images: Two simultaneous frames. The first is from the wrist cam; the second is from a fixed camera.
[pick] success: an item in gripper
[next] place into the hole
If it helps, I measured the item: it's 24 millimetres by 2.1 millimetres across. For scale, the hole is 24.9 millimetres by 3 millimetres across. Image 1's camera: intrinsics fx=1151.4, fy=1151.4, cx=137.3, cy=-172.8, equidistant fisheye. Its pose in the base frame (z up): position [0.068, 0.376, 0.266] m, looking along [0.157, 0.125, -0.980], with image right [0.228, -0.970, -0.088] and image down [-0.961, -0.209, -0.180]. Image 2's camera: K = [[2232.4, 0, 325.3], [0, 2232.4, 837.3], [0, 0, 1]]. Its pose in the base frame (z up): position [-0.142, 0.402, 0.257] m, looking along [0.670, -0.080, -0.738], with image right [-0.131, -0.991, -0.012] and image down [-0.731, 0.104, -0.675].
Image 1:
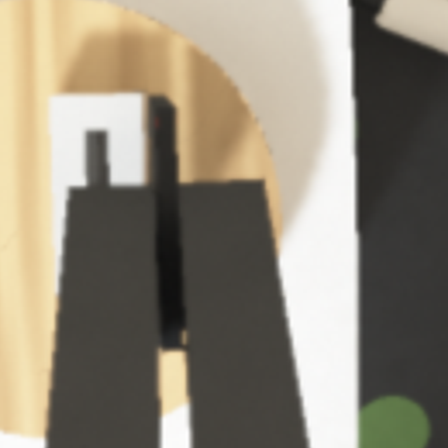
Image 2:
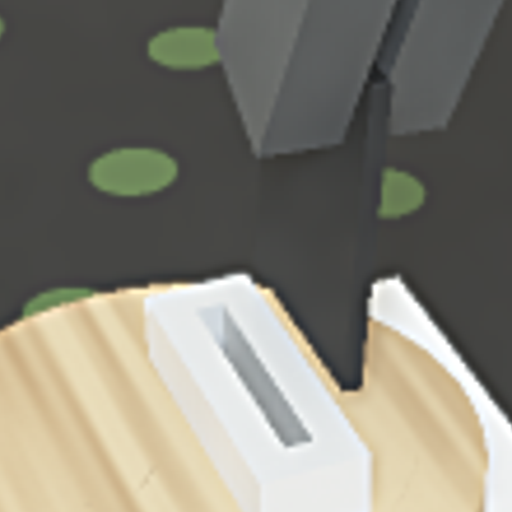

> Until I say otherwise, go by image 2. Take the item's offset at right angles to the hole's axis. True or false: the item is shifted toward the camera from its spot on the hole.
False

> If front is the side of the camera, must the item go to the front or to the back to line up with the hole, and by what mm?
To the front, 6.9 mm.

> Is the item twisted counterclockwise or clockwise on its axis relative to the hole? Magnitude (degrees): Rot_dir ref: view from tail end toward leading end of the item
0°

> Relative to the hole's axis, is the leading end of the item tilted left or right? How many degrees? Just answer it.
Left, 5°

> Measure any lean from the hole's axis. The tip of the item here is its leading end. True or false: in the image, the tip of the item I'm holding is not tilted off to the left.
False
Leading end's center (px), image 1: (159, 192)
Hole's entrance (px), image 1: (99, 228)
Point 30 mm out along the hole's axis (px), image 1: (61, 277)
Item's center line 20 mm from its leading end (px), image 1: (164, 214)
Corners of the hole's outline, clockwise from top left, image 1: (83, 129), (108, 129), (114, 325), (90, 325)
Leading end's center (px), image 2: (305, 327)
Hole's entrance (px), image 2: (252, 373)
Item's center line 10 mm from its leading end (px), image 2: (312, 239)
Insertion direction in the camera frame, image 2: [0.01, 0.67, 0.74]
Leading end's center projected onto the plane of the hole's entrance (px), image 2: (305, 331)
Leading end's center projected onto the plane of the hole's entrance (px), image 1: (159, 191)

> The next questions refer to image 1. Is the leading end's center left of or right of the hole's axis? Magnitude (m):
Right, 0.0074 m

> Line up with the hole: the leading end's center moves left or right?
Left
